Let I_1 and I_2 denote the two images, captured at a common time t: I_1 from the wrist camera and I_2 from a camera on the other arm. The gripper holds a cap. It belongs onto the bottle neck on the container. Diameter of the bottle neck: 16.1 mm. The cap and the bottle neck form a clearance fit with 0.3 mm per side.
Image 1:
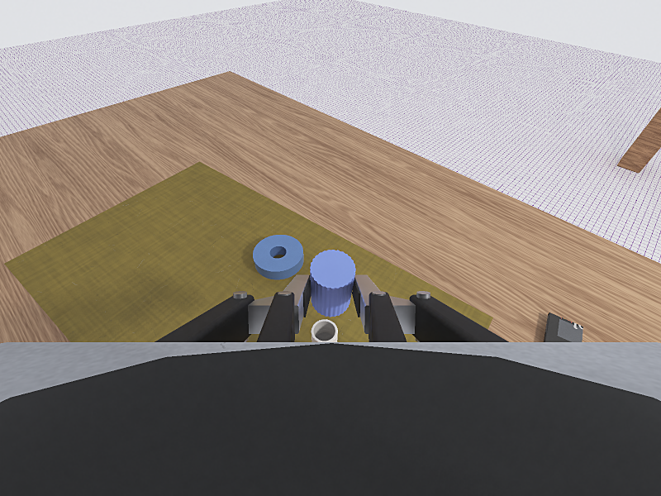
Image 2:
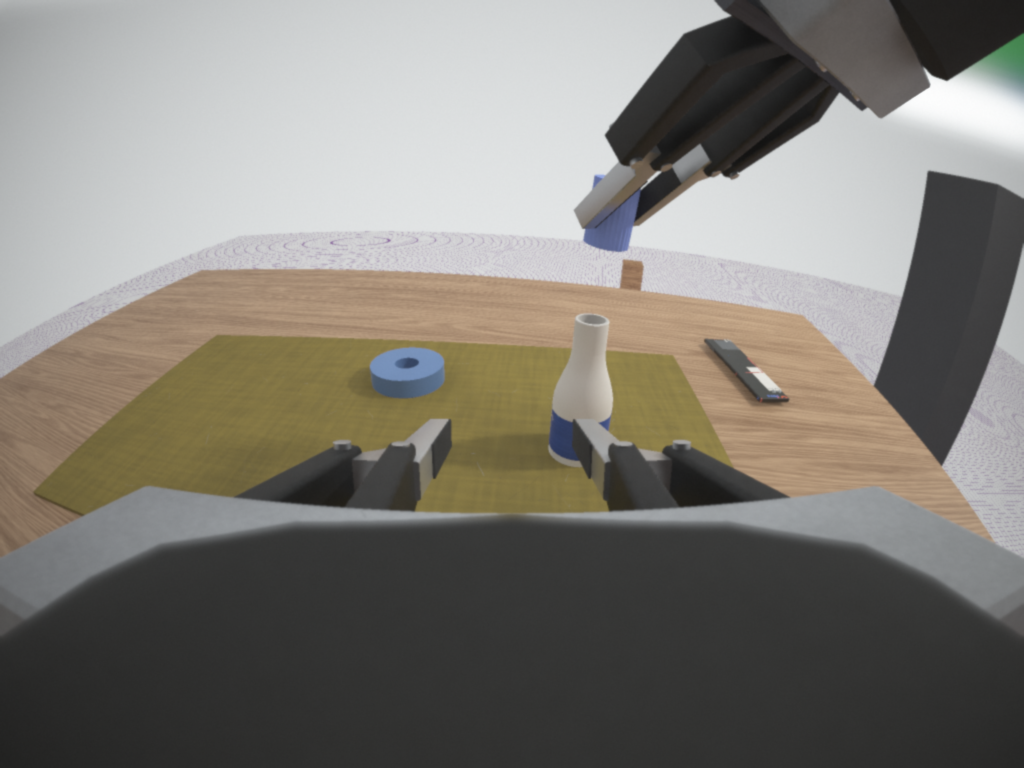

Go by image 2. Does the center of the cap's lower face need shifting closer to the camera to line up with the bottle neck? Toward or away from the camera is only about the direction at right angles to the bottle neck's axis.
Yes
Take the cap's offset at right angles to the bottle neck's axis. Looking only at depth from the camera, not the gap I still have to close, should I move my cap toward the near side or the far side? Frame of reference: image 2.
Toward the near side.
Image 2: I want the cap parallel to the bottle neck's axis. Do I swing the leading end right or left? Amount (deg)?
Right, 5.8°
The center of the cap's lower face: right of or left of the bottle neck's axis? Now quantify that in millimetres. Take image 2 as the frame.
Right, 2.7 mm
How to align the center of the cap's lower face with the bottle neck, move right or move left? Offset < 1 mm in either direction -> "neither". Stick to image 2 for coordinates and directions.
Left
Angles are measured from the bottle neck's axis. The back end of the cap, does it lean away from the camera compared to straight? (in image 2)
No
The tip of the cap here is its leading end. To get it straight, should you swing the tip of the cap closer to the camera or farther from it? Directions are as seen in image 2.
closer
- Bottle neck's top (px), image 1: (324, 330)
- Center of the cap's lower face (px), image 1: (330, 298)
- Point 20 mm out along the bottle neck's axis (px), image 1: (324, 313)
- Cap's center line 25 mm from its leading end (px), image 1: (332, 273)
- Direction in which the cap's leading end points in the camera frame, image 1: [-0.04, 0.58, 0.81]
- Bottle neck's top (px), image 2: (592, 319)
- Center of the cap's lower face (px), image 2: (605, 244)
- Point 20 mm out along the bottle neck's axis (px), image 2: (596, 277)
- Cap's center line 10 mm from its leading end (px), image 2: (609, 222)
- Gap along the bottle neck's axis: 35.3 mm
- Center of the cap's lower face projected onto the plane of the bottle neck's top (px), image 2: (598, 318)
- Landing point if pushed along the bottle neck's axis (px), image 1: (329, 331)
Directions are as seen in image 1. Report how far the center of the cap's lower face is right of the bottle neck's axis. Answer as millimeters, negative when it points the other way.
+3.2
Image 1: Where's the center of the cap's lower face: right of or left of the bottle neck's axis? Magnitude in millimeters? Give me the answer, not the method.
Right, 3.2 mm
